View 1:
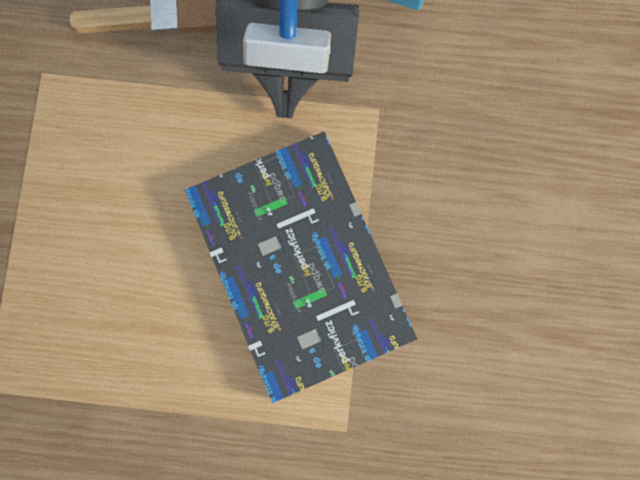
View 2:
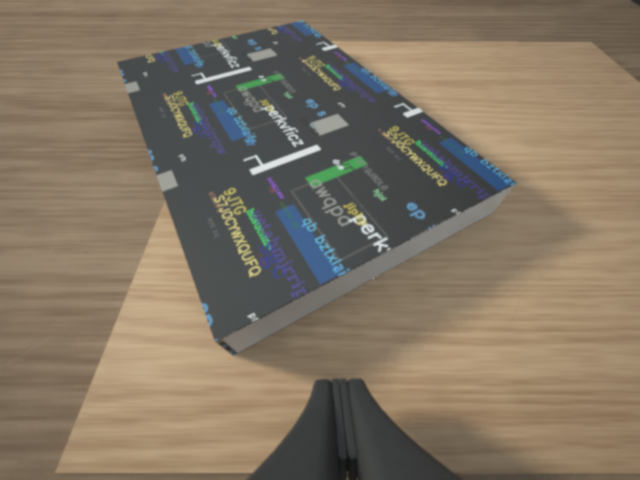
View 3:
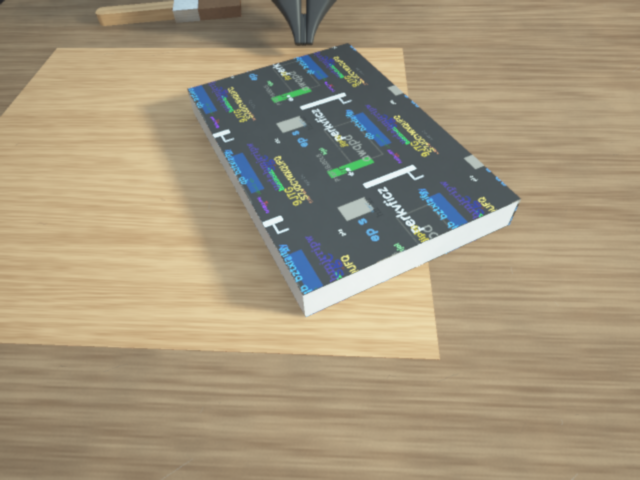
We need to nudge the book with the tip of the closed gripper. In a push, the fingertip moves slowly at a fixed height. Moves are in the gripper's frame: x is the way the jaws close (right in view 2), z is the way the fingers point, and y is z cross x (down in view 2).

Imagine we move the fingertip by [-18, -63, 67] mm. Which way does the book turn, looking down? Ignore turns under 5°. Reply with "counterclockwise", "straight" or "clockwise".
straight

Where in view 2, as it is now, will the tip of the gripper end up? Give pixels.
[293, 185]

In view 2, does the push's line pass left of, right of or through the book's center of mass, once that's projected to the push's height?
Through it
